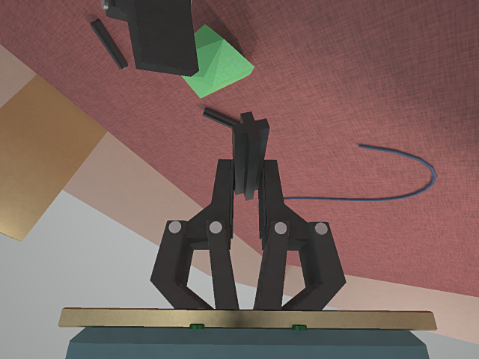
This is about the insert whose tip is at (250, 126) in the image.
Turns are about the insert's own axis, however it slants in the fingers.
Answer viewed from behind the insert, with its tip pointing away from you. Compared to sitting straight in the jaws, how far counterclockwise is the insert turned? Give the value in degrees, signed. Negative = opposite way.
-15

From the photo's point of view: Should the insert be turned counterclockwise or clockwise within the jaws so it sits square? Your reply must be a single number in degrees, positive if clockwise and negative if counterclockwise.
15

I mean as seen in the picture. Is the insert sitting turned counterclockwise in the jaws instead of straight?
Yes
